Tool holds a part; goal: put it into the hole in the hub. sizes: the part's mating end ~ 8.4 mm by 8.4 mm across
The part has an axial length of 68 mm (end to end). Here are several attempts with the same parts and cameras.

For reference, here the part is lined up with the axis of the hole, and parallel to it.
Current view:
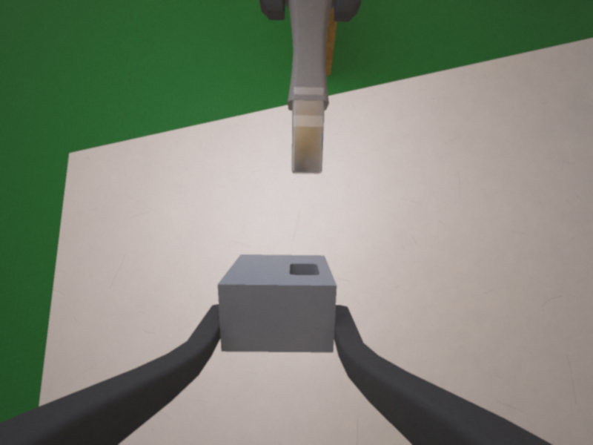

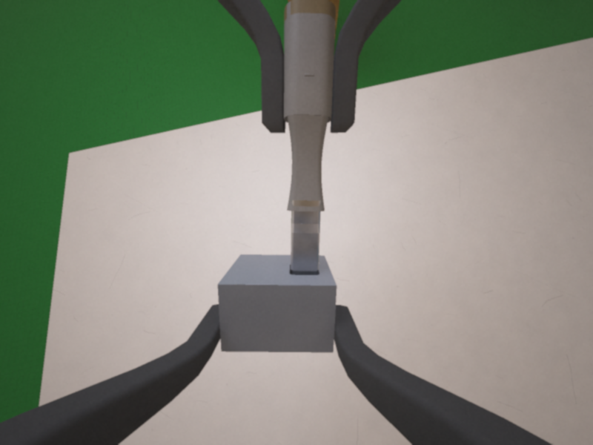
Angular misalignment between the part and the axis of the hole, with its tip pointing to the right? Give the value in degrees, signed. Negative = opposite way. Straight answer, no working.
0
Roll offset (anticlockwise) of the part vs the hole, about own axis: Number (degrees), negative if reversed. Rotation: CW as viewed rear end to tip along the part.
0
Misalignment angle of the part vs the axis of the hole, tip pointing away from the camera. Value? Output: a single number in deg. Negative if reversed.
0
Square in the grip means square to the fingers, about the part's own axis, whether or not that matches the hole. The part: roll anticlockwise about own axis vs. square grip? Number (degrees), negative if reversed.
6
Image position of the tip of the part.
(304, 266)
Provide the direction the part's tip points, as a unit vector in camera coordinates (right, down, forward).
[-0.02, 0.98, 0.18]
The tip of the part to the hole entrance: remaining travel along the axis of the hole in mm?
0.8 mm

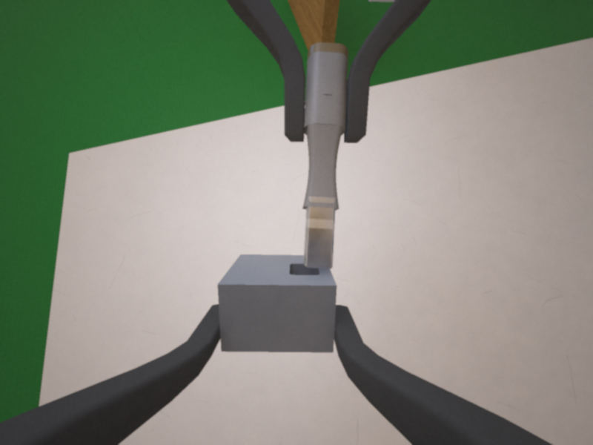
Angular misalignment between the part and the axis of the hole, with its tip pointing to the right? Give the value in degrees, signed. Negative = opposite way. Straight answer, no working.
-1
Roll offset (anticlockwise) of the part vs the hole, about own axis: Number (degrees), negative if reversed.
0
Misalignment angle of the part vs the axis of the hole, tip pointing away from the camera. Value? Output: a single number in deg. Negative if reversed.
-13
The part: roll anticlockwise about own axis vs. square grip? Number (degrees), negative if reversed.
0
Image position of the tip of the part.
(317, 266)
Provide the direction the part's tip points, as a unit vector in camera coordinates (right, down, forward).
[-0.05, 1.00, -0.05]
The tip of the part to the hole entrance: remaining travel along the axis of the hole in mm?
1.2 mm

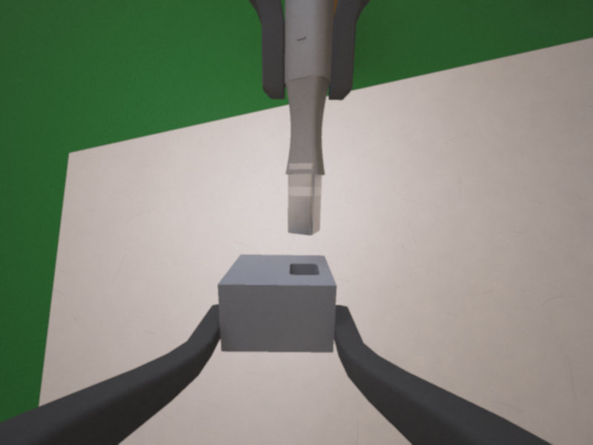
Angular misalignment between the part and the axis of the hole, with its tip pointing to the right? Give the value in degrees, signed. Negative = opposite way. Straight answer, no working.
0
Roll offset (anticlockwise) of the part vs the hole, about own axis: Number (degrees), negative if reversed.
-25
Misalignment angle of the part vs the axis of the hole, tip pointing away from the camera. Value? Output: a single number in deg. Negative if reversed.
0
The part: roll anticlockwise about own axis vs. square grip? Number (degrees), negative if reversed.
-25
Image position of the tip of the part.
(304, 231)
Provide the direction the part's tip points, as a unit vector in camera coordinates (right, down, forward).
[-0.02, 0.98, 0.18]
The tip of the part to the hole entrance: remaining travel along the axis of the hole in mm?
11.1 mm

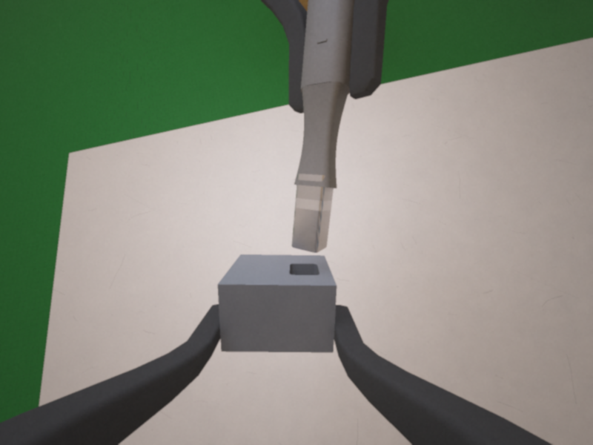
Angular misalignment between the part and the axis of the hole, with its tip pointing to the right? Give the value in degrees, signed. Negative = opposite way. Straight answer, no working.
-4
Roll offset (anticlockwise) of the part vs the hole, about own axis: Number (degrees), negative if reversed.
-29
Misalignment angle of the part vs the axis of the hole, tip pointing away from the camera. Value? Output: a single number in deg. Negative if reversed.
-1
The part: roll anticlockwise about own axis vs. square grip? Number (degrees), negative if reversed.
12
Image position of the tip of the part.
(309, 247)
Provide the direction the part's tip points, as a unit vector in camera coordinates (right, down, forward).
[-0.09, 0.98, 0.16]
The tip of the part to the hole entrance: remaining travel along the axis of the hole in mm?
7.7 mm
